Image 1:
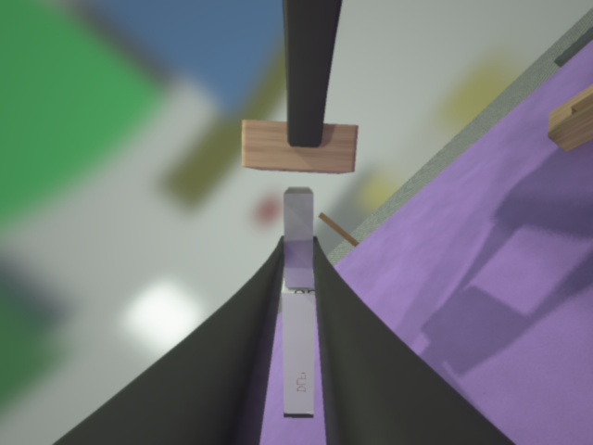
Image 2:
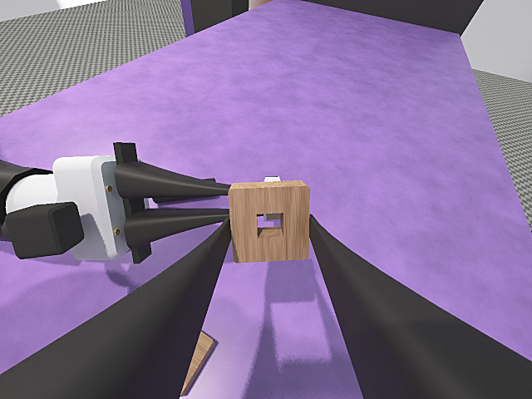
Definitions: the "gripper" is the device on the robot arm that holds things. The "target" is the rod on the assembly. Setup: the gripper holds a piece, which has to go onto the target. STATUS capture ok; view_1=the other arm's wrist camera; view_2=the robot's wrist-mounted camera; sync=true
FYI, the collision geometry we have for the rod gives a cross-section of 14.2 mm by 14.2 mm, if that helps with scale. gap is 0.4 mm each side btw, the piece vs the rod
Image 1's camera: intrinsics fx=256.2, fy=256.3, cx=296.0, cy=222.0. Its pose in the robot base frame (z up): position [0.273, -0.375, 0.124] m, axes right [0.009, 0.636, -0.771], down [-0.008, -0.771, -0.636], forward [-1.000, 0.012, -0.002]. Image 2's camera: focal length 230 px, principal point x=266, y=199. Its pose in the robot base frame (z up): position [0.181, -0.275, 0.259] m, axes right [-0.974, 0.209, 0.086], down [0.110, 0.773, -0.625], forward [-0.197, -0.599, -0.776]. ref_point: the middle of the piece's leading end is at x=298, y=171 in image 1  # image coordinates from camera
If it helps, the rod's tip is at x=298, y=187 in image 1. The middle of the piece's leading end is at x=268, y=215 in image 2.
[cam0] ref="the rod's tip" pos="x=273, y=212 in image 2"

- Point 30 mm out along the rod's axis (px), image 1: x=298, y=123
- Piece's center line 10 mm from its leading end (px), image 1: x=299, y=149
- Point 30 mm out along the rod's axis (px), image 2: x=274, y=227
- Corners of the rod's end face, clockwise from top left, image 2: x=265, y=205, x=281, y=204, x=281, y=219, x=266, y=219
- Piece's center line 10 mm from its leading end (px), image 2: x=269, y=221
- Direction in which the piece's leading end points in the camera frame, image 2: [-0.04, -0.26, 0.96]
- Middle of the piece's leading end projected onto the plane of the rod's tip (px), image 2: x=268, y=212
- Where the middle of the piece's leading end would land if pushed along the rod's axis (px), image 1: x=298, y=188

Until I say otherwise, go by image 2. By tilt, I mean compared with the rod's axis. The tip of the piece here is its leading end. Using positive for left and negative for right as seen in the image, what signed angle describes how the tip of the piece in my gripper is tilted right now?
4°

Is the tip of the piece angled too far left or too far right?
Too far left

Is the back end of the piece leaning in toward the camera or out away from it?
away

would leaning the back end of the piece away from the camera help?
no

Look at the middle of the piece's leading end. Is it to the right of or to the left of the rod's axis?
Left

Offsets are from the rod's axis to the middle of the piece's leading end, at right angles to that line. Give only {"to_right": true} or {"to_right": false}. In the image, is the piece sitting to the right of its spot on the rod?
{"to_right": false}

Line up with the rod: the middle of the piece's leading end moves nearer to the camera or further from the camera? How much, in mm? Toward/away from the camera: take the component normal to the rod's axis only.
0.1 mm nearer

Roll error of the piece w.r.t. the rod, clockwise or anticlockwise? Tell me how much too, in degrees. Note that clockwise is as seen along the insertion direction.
0°
